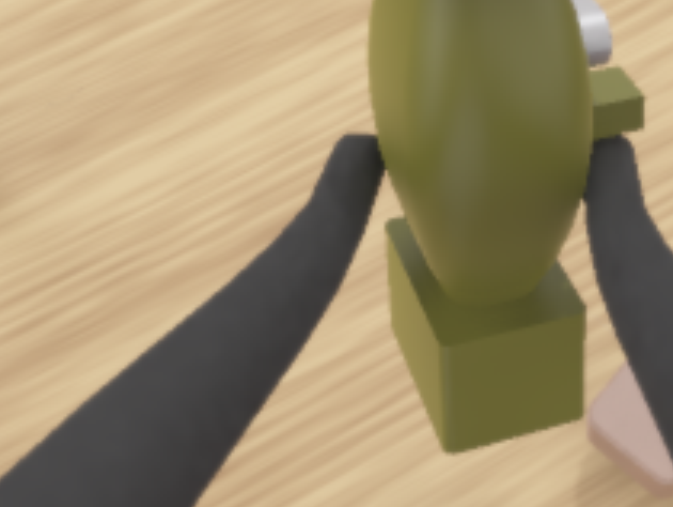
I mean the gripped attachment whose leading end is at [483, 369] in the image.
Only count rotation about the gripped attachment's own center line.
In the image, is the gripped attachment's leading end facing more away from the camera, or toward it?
away
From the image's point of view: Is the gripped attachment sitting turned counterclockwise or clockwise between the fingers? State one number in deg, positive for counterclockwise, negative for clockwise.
+21
